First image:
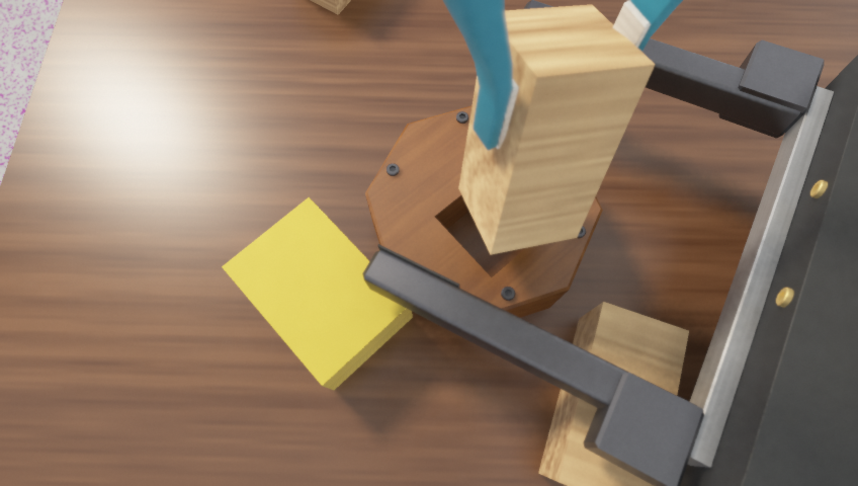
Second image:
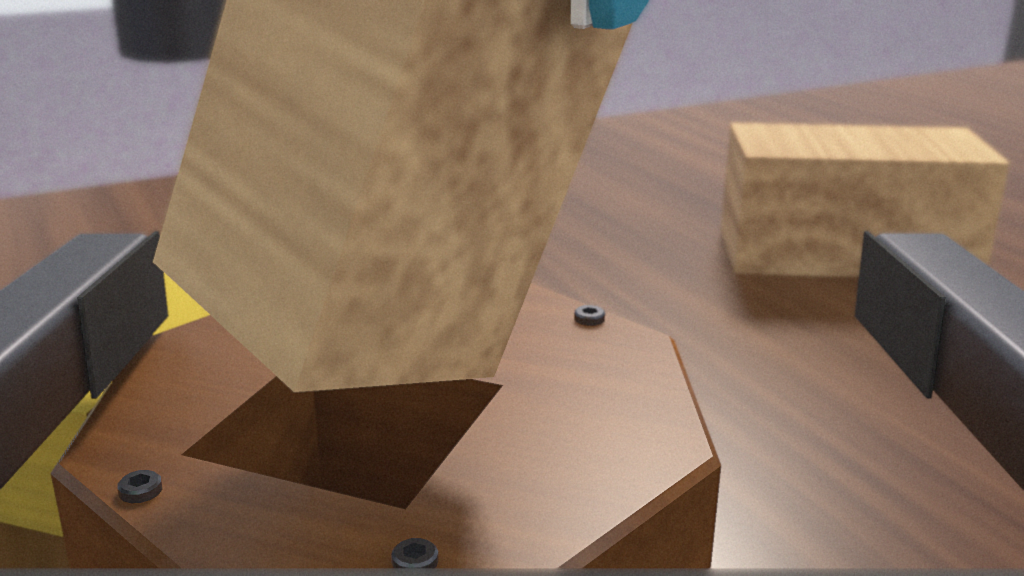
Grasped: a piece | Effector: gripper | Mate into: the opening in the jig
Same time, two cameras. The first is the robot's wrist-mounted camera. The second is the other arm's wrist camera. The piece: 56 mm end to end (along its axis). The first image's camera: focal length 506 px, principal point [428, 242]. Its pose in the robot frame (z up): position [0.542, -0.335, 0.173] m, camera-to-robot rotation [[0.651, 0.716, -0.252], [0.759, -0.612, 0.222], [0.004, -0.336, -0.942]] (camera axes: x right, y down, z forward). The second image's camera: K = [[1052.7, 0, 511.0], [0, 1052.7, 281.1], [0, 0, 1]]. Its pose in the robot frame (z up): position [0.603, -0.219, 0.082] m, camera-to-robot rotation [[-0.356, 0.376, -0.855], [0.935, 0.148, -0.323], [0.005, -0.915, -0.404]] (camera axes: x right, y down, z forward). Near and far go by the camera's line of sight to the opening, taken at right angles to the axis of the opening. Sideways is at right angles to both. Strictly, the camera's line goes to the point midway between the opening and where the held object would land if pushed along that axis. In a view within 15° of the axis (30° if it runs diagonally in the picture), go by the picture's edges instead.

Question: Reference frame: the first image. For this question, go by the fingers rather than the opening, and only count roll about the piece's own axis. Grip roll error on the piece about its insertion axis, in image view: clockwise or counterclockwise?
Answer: clockwise
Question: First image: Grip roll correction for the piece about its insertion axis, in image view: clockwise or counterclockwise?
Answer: counterclockwise
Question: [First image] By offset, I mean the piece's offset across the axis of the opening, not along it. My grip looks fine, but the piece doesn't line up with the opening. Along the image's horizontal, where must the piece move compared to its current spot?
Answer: To the left of it.
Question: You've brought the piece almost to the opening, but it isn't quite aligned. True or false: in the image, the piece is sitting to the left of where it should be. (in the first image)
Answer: False
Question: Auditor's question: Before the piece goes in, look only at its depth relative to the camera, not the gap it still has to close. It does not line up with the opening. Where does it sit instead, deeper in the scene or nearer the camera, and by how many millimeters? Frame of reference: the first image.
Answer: Nearer the camera, 1.7 mm
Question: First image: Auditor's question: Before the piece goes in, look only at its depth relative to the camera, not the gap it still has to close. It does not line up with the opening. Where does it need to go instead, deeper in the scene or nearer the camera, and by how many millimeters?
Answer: Deeper in the scene, 1.7 mm
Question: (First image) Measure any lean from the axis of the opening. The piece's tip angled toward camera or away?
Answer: toward
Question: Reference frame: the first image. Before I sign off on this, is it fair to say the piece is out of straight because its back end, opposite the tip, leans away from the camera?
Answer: Yes
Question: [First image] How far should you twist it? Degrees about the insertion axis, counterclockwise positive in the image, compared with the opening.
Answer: +25
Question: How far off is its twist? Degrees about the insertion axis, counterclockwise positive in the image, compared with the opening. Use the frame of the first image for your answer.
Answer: -25
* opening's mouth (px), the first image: [493, 220]
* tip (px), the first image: [515, 212]
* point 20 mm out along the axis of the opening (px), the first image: [501, 195]
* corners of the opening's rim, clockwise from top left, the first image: [434, 216], [495, 167], [553, 224], [491, 277]
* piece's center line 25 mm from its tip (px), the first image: [534, 147]
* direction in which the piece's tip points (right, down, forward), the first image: [-0.07, 0.65, 0.76]
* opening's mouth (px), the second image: [351, 417]
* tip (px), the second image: [326, 320]
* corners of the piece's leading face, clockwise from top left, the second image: [152, 262], [350, 269], [494, 377], [294, 392]
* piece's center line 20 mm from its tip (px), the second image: [384, 150]
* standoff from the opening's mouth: 1.59 cm
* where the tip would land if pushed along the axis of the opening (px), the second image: [335, 444]
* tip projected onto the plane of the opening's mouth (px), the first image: [507, 230]
